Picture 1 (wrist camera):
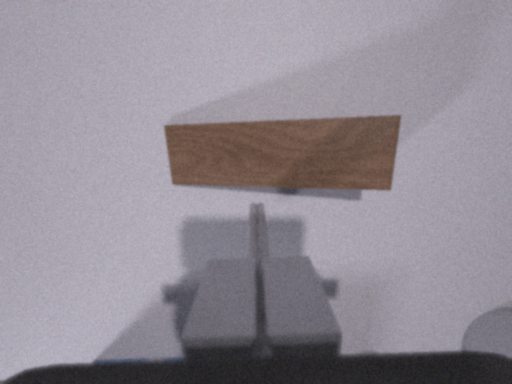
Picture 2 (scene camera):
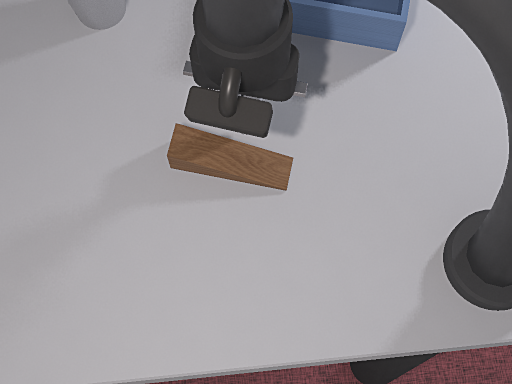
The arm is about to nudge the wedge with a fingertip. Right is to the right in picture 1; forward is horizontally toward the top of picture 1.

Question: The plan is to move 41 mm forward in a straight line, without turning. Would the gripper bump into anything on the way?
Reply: Yes.
